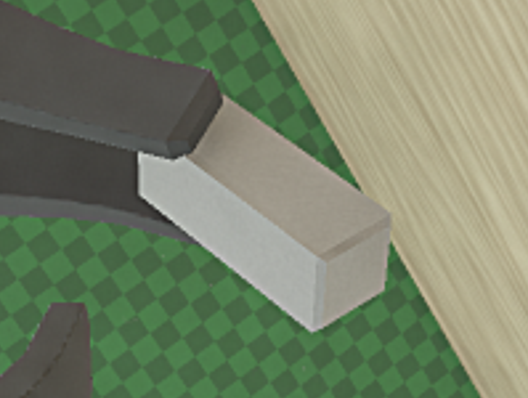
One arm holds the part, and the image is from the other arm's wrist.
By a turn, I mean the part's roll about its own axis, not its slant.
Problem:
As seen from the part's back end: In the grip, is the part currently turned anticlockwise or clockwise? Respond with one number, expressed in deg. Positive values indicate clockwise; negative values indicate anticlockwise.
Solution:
-18
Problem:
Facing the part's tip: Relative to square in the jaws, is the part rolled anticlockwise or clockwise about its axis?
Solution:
Clockwise
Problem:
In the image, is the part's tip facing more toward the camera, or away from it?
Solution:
Toward
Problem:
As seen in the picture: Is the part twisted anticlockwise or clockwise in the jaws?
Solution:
Clockwise
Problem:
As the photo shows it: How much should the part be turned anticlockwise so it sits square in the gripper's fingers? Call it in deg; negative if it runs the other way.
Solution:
+18
